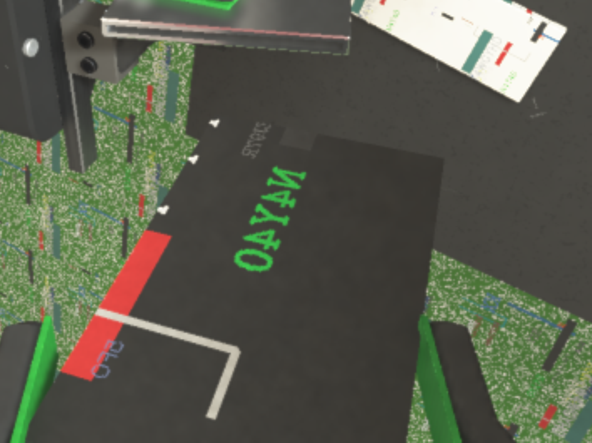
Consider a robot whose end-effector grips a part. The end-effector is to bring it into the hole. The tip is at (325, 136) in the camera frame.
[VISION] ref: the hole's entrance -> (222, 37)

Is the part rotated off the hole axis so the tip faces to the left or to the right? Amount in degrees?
9 degrees right
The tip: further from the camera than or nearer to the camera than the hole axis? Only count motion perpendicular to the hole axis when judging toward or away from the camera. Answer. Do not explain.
further
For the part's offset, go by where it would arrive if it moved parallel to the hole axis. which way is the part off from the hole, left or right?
right
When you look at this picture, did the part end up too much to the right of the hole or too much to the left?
right
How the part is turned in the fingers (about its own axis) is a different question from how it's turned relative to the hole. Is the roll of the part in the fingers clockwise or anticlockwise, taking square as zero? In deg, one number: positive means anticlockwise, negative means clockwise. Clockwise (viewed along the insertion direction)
0
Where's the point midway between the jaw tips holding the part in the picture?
(235, 336)
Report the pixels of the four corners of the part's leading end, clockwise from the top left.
(220, 114), (438, 156), (437, 159), (221, 117)
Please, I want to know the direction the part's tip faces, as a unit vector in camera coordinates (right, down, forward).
[0.31, -0.48, 0.82]
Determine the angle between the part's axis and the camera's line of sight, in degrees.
38
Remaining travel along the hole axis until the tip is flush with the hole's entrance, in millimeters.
6.4 mm
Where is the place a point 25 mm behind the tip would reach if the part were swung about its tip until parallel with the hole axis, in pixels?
(319, 210)
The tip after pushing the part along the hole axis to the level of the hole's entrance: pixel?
(326, 120)
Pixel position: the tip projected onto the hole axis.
(217, 51)
